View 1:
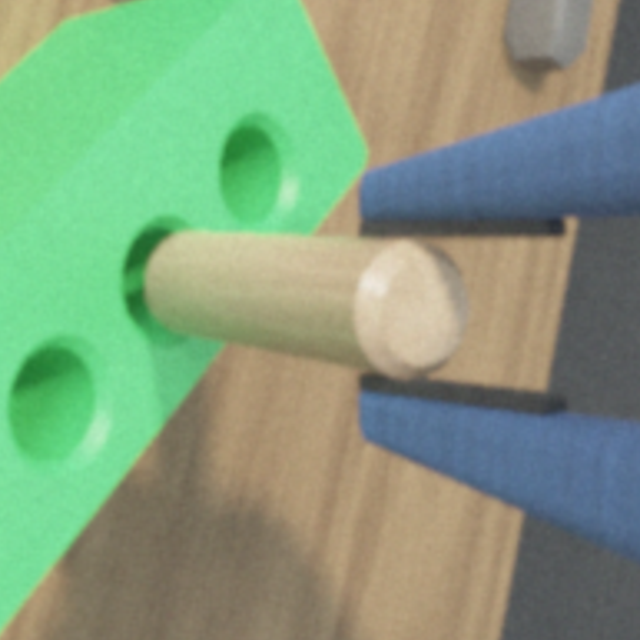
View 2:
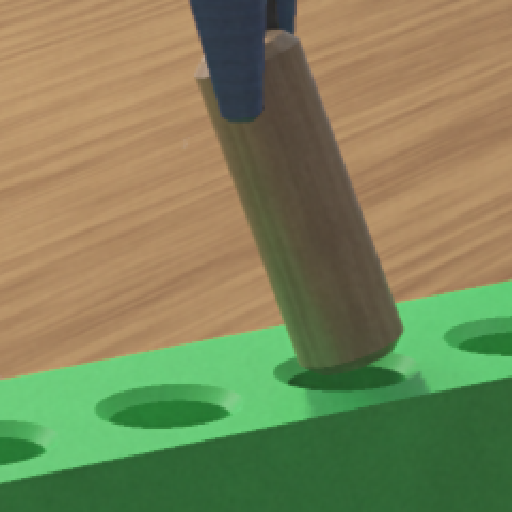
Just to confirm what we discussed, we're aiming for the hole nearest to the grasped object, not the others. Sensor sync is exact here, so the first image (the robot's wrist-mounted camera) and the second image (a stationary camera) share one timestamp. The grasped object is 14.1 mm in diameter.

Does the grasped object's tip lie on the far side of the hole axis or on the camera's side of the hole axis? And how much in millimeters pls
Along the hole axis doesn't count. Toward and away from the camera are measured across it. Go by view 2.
camera's side, 0.3 mm
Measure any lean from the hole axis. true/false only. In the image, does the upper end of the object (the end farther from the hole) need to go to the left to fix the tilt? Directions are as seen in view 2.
false
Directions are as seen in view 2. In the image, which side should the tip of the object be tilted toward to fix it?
Left
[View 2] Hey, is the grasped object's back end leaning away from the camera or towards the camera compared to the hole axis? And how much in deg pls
away, 1 degree
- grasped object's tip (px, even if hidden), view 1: (183, 282)
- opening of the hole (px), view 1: (168, 281)
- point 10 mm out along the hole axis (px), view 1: (226, 283)
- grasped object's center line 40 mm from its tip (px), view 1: (407, 309)
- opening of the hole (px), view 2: (346, 369)
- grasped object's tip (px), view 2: (355, 357)
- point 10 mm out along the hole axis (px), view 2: (341, 292)
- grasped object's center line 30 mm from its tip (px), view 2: (275, 136)
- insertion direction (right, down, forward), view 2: [0.08, 0.99, 0.09]
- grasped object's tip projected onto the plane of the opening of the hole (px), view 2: (356, 370)
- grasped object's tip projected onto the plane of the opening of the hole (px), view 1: (174, 282)
